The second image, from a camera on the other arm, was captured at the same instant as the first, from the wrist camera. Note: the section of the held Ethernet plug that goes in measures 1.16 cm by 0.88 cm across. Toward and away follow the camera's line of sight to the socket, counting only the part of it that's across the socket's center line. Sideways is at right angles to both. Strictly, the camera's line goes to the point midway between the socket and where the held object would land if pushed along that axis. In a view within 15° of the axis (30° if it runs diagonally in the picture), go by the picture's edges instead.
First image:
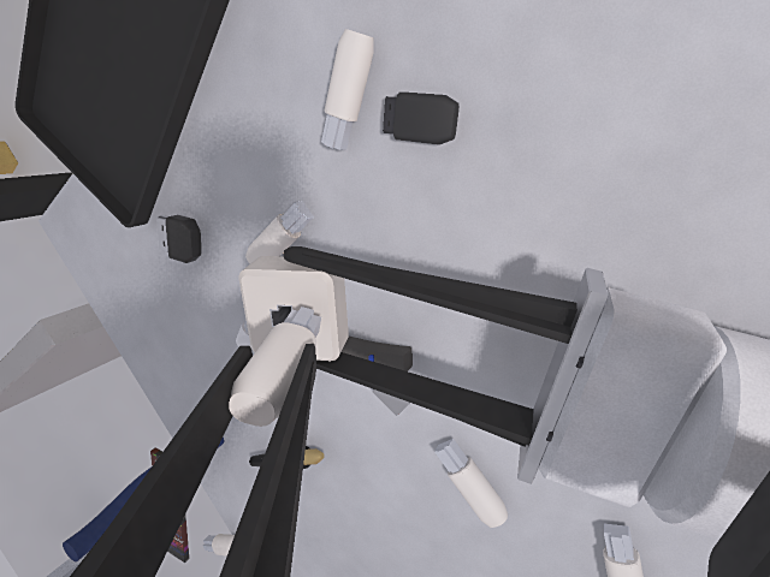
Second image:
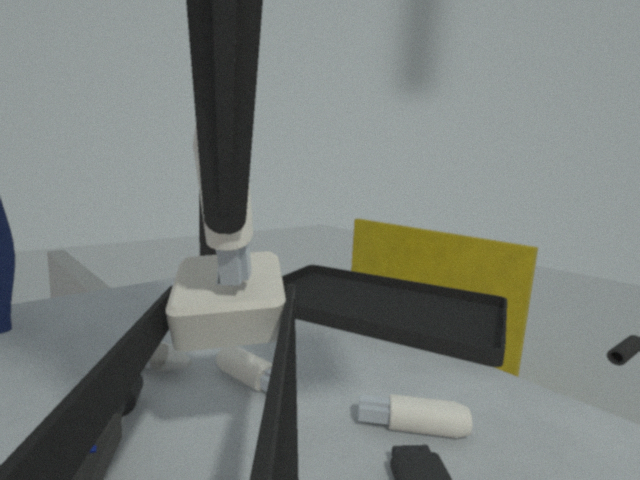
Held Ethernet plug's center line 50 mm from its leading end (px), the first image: (255, 403)
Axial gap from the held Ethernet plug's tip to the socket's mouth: 5.9 mm
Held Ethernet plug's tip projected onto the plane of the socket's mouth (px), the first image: (311, 313)
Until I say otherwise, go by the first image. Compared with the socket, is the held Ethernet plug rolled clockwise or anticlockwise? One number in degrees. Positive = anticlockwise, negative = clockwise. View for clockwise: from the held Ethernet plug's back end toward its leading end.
-14.0
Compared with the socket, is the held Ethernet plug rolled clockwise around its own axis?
Yes
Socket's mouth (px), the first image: (286, 318)
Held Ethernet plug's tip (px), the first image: (306, 320)
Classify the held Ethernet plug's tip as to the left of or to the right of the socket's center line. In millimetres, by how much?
Right, 6.5 mm
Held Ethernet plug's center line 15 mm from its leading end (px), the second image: (230, 238)
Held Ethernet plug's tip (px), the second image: (234, 275)
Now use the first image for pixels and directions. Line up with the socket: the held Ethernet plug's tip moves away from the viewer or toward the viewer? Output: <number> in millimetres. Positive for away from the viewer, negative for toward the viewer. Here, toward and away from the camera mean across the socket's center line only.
9.3
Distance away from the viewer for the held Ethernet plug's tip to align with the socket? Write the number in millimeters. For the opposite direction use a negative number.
9.3
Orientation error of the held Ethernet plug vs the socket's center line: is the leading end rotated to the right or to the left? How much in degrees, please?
Left, 2.3 degrees
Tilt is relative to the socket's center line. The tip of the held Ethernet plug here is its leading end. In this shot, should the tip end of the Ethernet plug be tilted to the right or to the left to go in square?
It should be tilted to the right.
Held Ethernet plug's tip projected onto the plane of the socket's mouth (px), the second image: (236, 290)
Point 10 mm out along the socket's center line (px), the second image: (225, 251)
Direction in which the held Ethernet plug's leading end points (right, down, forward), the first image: [0.13, -0.41, 0.90]
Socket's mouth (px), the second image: (227, 274)
